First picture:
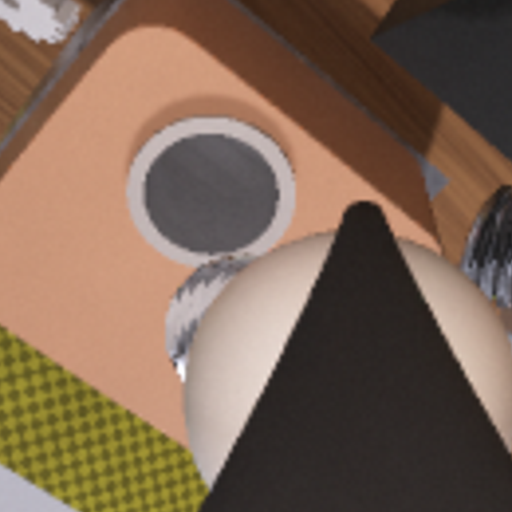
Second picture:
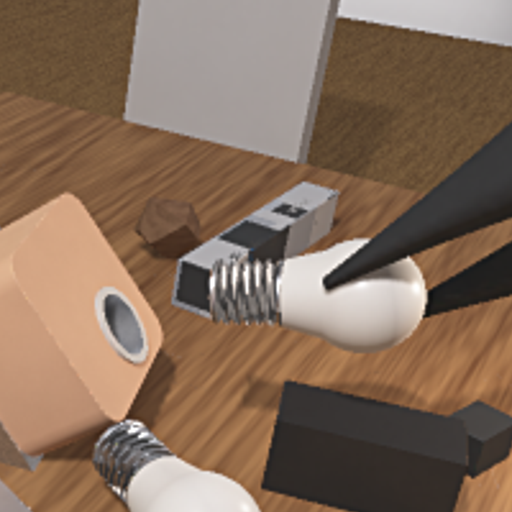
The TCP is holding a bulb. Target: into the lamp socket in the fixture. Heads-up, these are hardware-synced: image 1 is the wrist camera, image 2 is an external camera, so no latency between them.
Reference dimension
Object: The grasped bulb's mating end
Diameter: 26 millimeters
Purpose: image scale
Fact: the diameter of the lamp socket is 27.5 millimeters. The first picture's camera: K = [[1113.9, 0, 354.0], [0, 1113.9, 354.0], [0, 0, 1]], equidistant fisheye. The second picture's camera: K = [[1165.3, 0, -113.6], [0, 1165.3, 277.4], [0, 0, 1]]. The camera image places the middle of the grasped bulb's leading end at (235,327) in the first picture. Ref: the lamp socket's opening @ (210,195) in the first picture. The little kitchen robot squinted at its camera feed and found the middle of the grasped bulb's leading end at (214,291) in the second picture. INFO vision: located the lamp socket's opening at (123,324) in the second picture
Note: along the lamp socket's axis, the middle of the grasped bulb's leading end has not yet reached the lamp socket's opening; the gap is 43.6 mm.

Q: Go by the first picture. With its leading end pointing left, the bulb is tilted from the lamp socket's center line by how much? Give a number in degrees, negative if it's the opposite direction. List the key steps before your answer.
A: Leading end at (235,327)
20 mm back along its center line: (271,349)
If it were straight, that would be at (231,398)
The difference has a component of 34.8 px right
At about 6.49 px/mm, that's 34.8 / 6.49 = 5.4 mm
Its rear end leans asin(5.4 / 20) = 16° that way, so its leading end points left
=> 16
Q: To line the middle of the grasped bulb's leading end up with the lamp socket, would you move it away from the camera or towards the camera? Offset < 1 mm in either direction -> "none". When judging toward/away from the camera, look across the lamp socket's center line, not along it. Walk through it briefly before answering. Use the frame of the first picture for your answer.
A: The first picture: leading end at (235,327), lamp socket at (210,195)
The second picture: leading end at (214,291), lamp socket at (123,324)
Let g be the gap along the axis, d the offset away from the first picture's camera, and s the offset to the right in the first picture
s ≈ 6.8 mm
In the first picture it looks 21.7 mm out along the axis: 0.45 g + 0.89 d - 0.03 s = 21.7
In the second picture it looks 36.8 mm out along the axis: 0.91 g - 0.33 d - 0.27 s = 36.8
Solving: g = 43.4 mm, d = 2.7 mm
=> Towards
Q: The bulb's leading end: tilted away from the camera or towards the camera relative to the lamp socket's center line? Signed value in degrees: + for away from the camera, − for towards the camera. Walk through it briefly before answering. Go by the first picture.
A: Leading end at (235,327)
20 mm back along its center line: (271,349)
If it were straight, that would be at (231,398)
The difference has a component of 42.8 px towards the camera
At about 5.3 px/mm, that's 42.8 / 5.3 = 8.1 mm
Its rear end leans asin(8.1 / 20) = 24° that way, so its leading end points away from the camera
=> 24
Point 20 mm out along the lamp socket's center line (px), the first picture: (204,243)
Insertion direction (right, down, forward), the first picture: [-0.06, -0.57, 0.82]
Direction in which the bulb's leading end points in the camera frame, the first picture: [-0.37, -0.19, 0.91]
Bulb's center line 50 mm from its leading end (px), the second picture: (353,296)
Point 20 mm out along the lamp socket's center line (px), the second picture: (164,304)
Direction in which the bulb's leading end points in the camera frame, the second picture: [-0.90, -0.03, 0.43]
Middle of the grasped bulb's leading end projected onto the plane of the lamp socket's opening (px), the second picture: (121,334)
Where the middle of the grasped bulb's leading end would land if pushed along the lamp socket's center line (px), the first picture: (243,210)
